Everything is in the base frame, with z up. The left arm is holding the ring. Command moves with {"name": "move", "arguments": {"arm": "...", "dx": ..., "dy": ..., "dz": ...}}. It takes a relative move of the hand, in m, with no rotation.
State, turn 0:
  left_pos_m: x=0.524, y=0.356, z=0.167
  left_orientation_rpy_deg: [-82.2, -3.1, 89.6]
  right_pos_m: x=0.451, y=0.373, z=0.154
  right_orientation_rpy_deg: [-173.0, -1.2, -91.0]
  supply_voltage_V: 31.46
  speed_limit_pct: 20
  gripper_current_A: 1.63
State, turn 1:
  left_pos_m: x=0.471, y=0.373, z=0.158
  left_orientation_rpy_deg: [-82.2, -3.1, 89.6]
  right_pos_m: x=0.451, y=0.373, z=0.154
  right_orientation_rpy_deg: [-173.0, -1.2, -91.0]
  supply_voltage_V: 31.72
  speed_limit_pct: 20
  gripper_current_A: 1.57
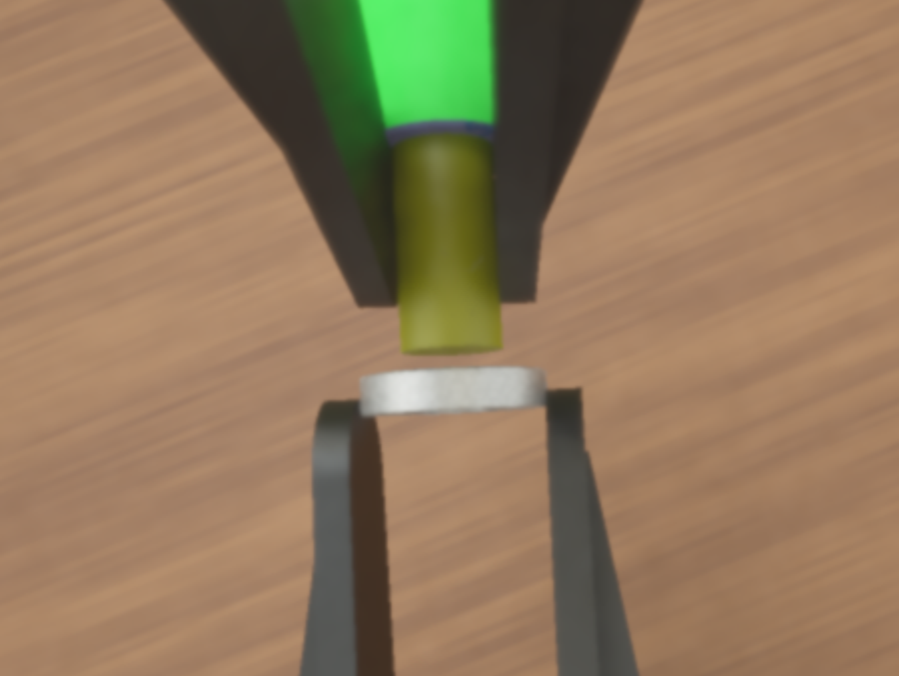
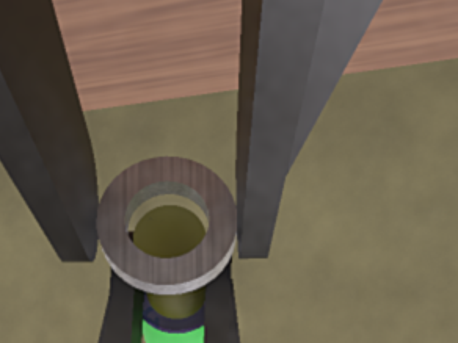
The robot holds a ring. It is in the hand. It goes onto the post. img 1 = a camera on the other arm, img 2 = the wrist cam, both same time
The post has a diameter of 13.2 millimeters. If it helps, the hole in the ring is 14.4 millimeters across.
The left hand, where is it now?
x=0.471, y=0.373, z=0.158
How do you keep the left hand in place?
{"name": "move", "arguments": {"arm": "left", "dx": 0.000, "dy": 0.000, "dz": 0.000}}
